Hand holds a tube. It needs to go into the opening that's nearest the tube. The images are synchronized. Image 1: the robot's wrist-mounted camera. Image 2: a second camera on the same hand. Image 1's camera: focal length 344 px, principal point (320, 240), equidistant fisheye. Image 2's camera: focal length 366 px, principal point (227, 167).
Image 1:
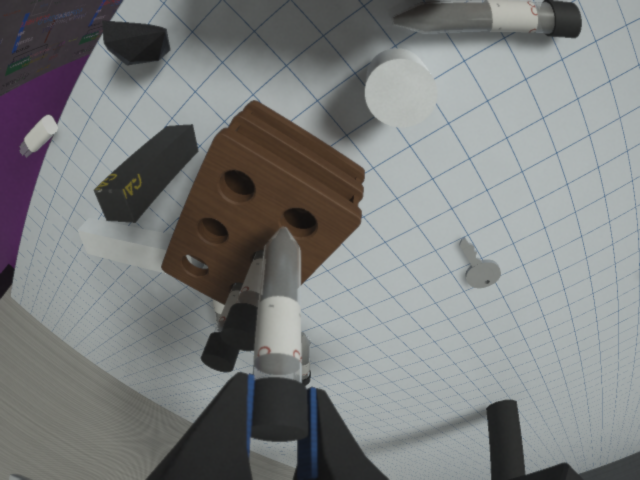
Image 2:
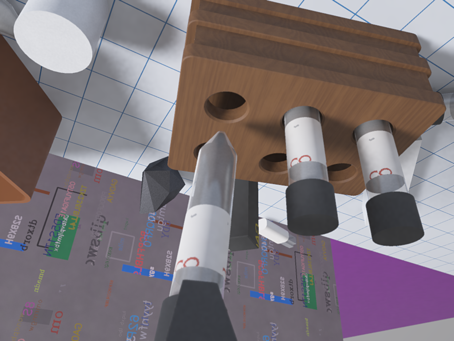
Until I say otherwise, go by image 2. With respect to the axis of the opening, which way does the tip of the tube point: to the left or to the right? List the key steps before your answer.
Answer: Tip at (221, 134)
50 mm back along its center line: (205, 236)
If it were straight, that would be at (214, 250)
The difference has a component of 8.8 px to the left
At about 3.09 px/mm, that's 8.8 / 3.09 = 2.8 mm
Its tail end leans asin(2.8 / 50) = 3° that way, so its tip points to the right
Answer: Right
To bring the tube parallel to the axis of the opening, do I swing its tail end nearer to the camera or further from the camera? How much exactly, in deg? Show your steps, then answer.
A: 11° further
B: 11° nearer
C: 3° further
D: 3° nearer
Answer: If it were straight, the tube would be seen about 51° from end-on
It's seen about 40° from end-on
Its tail end leans 51 - 40 = 11° nearer to the camera, so its tip points further from the camera
Answer: A
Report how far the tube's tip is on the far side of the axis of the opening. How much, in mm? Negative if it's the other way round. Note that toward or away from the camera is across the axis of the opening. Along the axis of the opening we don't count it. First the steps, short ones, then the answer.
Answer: Image 2: tip at (221, 134), opening at (226, 108)
Image 1: tip at (283, 229), opening at (297, 224)
Let g be the gap along the axis, d the offset away from image 2's camera, and s the offset to the right in image 2
s ≈ -1.6 mm
In image 2 it looks 10.7 mm out along the axis: 0.72 g + 0.69 d + 0.01 s = 10.7
In image 1 it looks -5.3 mm across the axis (right is positive): -0.99 d - 0.12 s = -5.3
Solving: g = 9.6 mm, d = 5.5 mm
Answer: 5.5
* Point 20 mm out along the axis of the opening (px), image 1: (288, 253)
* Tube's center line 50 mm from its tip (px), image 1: (278, 326)
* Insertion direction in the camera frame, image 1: [0.14, -0.64, 0.75]
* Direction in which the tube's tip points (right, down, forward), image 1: [-0.04, -0.66, 0.75]
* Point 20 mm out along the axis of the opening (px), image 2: (224, 146)
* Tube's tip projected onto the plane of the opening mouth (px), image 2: (222, 117)
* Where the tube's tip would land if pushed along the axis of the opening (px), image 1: (288, 216)
